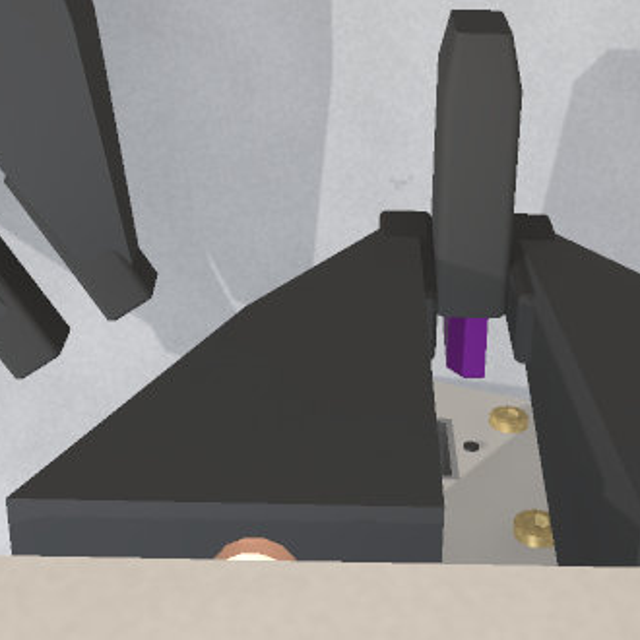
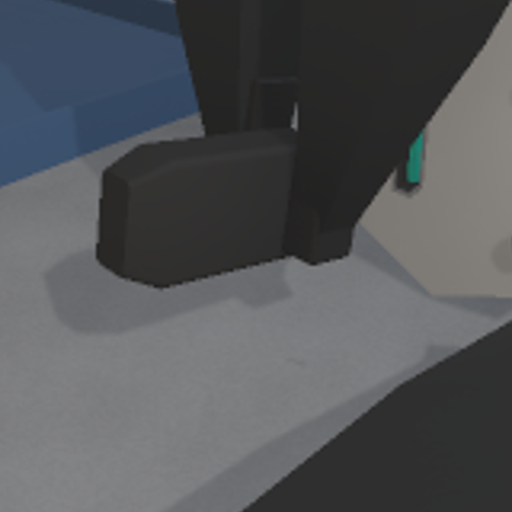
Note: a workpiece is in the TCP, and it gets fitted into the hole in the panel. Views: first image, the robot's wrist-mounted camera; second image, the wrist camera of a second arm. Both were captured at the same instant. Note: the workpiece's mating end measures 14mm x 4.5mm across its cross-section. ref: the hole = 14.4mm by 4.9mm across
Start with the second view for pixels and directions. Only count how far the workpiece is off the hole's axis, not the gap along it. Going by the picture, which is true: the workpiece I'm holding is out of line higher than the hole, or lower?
lower
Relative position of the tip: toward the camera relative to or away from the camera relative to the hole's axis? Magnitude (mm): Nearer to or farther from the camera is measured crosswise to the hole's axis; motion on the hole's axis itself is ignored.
away, 5.0 mm
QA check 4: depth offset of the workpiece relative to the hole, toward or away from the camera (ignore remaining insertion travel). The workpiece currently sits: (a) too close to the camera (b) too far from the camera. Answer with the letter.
b
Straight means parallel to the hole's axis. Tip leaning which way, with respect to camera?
Away from the camera.
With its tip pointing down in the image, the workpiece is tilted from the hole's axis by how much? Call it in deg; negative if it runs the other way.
8
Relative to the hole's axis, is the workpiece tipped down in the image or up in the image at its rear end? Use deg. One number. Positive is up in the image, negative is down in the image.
8
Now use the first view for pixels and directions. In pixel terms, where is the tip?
(462, 348)
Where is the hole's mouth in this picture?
(429, 446)
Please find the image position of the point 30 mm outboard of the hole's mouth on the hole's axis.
(440, 214)
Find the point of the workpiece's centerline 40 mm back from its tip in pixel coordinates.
(479, 42)
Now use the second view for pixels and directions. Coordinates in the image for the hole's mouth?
(409, 151)
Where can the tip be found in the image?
(340, 182)
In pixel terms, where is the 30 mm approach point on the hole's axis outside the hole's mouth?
(268, 205)
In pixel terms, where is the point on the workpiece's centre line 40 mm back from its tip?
(128, 220)
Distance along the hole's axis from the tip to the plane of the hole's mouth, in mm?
11.8 mm
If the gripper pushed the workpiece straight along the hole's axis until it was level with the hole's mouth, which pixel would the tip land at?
(390, 163)
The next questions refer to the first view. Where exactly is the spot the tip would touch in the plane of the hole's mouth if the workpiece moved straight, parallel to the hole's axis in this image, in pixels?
(457, 435)
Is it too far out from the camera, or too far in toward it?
Too far out from the camera, 3.6 mm.
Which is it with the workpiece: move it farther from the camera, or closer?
Move it closer to the camera, 3.6 mm.
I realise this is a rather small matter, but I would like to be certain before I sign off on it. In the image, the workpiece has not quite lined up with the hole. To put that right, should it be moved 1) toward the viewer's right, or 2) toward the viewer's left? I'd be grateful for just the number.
2
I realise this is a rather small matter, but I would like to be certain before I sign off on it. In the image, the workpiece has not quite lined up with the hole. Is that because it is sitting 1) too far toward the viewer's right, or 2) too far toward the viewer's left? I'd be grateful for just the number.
1
